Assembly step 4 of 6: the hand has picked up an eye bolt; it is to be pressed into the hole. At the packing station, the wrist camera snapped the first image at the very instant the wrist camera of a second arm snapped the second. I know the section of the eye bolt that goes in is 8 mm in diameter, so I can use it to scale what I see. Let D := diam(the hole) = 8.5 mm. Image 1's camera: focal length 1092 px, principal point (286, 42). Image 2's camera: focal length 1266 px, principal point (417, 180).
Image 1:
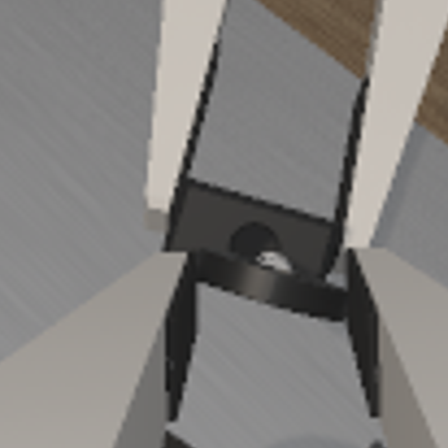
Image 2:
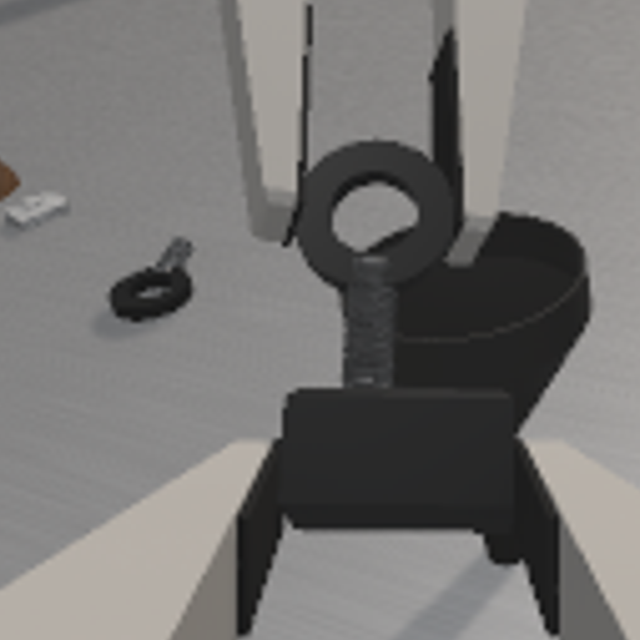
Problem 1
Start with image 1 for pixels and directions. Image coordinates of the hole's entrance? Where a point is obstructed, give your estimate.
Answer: (254, 249)

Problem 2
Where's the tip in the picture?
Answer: (271, 274)

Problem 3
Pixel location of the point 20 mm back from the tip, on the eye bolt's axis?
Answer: (271, 280)

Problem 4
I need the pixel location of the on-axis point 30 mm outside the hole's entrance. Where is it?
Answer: (251, 254)

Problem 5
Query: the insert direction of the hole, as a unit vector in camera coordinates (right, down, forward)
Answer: [-0.01, 0.16, 0.99]

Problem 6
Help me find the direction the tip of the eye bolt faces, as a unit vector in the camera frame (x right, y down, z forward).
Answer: [-0.01, 0.16, 0.99]

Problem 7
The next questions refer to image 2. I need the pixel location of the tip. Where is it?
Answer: (367, 392)

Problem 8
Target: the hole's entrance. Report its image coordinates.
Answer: (394, 404)

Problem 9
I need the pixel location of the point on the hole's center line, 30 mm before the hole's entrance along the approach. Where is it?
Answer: (400, 215)

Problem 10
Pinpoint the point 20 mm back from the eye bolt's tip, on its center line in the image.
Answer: (372, 267)

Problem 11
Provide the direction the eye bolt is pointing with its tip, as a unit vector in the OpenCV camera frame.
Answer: [-0.02, 0.90, -0.44]

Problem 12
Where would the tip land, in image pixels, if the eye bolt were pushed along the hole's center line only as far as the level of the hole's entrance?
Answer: (366, 410)

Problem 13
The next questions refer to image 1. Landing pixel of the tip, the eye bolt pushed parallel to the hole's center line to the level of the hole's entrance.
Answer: (271, 273)

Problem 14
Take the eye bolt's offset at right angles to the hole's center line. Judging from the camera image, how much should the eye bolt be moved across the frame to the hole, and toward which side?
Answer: 3.3 mm toward the left

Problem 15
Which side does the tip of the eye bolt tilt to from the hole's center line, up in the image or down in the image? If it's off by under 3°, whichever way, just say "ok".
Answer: ok

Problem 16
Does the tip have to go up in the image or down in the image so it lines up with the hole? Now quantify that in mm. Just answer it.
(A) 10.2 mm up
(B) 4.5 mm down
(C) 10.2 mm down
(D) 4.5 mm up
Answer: D

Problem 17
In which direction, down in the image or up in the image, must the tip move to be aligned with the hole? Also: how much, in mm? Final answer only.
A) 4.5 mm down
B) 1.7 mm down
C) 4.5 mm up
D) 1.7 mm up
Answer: C

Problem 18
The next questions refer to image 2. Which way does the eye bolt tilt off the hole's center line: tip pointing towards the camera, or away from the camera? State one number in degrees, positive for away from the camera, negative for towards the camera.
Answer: 0
